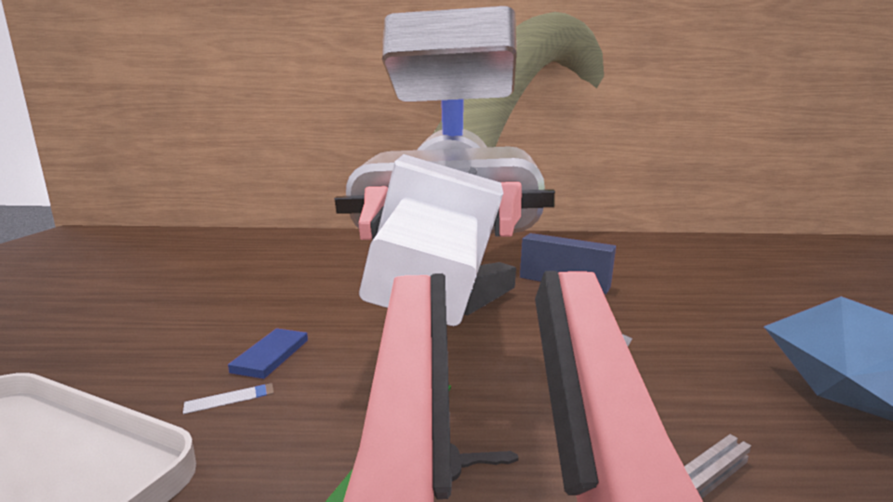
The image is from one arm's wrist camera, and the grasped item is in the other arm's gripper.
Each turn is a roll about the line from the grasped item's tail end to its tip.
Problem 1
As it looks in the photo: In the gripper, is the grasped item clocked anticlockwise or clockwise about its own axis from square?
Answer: clockwise
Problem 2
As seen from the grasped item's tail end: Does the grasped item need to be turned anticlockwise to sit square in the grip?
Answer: no
